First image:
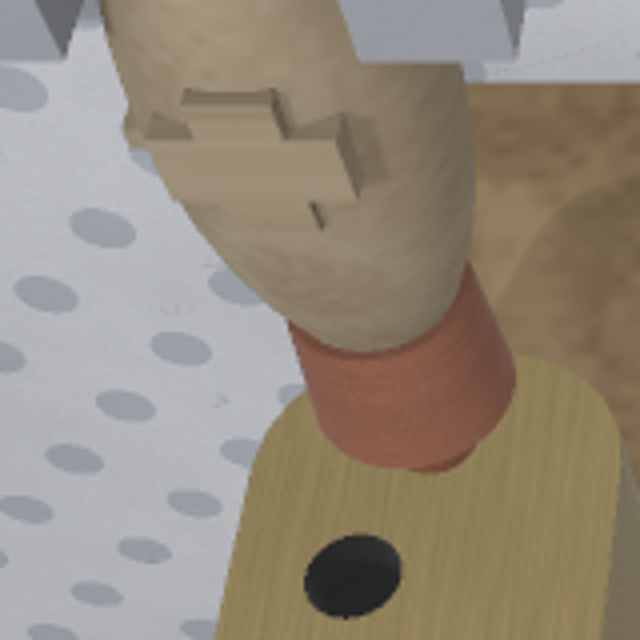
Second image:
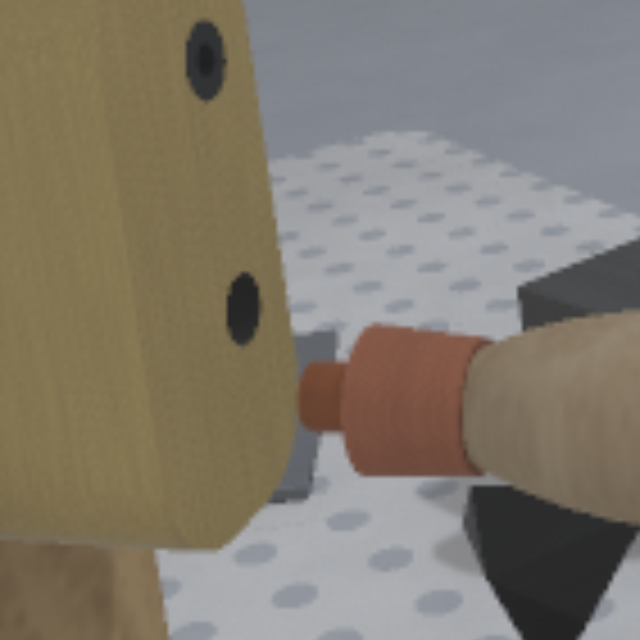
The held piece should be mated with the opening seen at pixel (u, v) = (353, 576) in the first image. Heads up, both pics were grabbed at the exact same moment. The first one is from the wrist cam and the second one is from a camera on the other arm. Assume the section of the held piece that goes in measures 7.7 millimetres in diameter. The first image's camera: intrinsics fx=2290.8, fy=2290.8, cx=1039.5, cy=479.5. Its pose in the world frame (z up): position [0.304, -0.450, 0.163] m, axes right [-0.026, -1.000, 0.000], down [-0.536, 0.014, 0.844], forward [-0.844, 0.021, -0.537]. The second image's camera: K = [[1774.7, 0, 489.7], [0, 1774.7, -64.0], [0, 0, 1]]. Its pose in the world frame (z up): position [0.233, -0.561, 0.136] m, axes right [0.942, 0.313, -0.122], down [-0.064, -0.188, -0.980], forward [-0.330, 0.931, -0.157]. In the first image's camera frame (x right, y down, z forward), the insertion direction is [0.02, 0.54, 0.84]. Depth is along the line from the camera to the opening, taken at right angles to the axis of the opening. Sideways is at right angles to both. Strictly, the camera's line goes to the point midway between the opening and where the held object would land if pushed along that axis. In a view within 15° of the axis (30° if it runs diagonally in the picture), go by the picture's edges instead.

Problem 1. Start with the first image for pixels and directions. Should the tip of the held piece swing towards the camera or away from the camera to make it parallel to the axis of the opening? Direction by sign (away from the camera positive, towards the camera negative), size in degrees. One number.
1
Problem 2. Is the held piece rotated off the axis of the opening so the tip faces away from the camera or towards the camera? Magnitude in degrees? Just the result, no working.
towards, 1°
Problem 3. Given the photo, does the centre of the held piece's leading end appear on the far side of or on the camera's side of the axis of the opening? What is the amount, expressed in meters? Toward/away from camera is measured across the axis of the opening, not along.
far side, 0.0010 m
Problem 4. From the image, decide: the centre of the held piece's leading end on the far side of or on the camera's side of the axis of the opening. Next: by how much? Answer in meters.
far side, 0.0010 m
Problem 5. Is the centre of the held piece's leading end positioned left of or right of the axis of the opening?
right
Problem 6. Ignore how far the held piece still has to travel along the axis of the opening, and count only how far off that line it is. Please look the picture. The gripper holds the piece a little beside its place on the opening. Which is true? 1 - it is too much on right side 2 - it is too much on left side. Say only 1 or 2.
1
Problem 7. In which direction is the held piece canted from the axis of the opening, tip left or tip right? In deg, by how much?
left, 2°
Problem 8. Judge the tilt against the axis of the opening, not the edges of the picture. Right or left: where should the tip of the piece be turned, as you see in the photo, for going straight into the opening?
right
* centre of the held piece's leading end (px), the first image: (434, 437)
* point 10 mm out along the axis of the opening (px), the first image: (320, 515)
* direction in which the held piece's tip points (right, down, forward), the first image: [0.00, 0.56, 0.83]
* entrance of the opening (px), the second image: (243, 309)
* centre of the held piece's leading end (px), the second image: (312, 395)
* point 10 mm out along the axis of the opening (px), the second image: (321, 309)
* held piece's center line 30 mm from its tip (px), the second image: (573, 411)
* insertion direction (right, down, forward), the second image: [-0.94, 0.06, 0.34]
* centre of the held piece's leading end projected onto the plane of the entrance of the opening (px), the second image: (215, 392)
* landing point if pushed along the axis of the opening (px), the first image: (467, 513)
